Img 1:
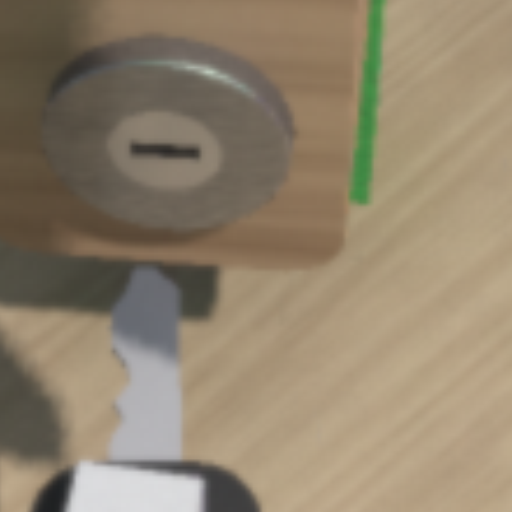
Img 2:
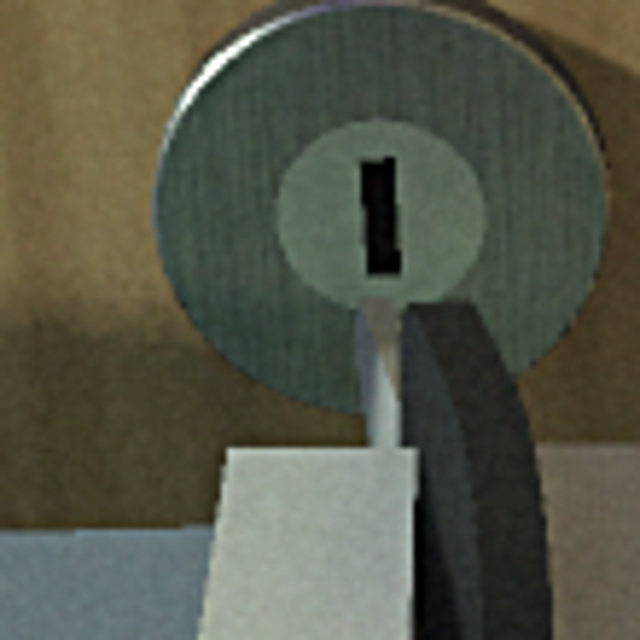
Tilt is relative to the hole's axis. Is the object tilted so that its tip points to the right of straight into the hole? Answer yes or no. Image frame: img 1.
no

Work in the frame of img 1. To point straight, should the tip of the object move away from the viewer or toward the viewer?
away
